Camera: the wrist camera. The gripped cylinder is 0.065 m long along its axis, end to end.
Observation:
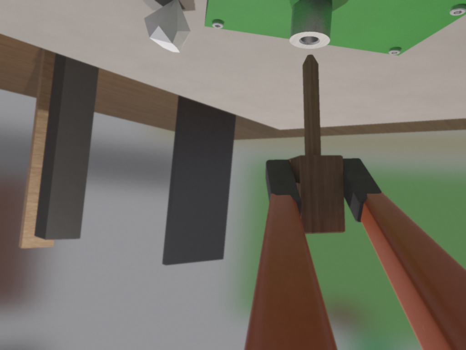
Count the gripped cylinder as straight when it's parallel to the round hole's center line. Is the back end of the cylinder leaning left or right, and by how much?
Right, 6°
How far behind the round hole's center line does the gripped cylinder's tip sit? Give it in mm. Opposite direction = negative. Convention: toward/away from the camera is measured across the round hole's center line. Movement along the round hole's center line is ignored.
-3.3
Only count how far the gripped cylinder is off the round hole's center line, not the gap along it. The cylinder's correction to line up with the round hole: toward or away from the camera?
Away
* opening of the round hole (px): (309, 40)
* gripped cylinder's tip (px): (310, 55)
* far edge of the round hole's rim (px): (309, 44)
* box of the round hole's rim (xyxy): [300, 36, 318, 44]
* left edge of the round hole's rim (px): (300, 40)
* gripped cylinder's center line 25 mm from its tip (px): (312, 121)
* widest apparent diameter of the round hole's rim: 18 px
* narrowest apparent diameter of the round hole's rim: 7 px
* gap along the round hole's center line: 7.1 mm
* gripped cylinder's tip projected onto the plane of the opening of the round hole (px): (311, 37)
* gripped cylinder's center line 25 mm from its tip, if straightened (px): (305, 121)
